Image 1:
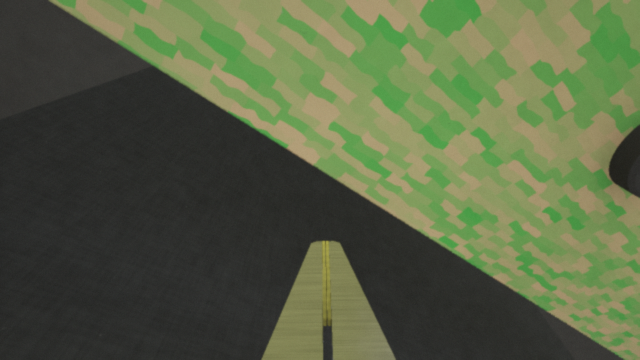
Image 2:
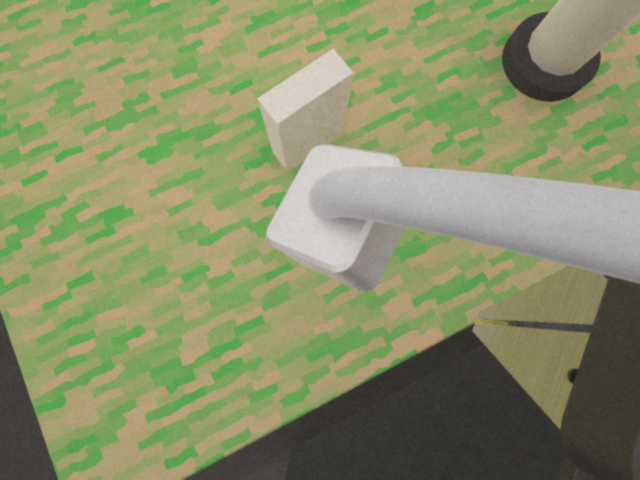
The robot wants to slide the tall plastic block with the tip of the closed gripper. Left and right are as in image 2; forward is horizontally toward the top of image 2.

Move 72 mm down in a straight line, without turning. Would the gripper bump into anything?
No
